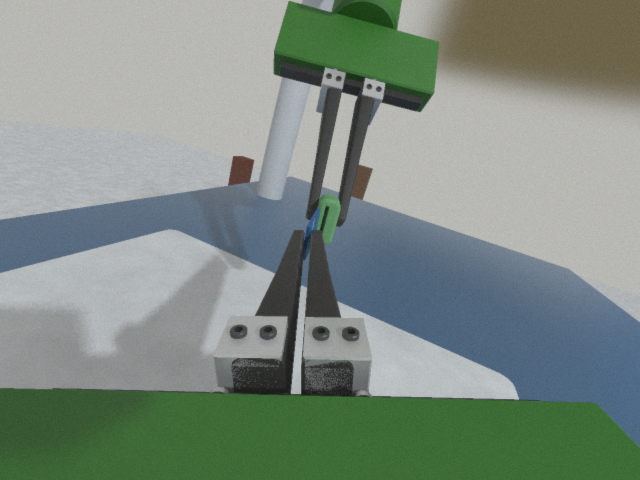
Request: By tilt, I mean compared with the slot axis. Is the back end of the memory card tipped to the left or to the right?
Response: left
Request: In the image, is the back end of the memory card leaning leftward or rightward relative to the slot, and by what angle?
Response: Leftward, 11°
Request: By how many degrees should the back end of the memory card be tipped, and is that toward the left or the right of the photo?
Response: 11°, toward the right.
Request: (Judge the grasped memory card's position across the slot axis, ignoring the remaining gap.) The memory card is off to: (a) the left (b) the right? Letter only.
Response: a
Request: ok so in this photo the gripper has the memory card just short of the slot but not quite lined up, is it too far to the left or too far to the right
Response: too far to the left
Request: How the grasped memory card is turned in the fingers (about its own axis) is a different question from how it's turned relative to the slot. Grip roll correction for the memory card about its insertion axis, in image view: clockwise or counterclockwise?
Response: counterclockwise
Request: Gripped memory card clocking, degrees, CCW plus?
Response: -8°
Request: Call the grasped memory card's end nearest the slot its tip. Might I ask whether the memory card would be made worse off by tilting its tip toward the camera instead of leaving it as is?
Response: Yes
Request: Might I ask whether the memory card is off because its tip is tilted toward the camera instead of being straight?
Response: Yes
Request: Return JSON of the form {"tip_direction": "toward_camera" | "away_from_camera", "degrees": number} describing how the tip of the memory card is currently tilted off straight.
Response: {"tip_direction": "toward_camera", "degrees": 4}
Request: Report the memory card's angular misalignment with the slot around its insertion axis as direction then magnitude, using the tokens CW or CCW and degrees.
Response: CCW 4
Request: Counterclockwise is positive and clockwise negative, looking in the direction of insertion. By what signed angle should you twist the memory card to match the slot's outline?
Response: -4°
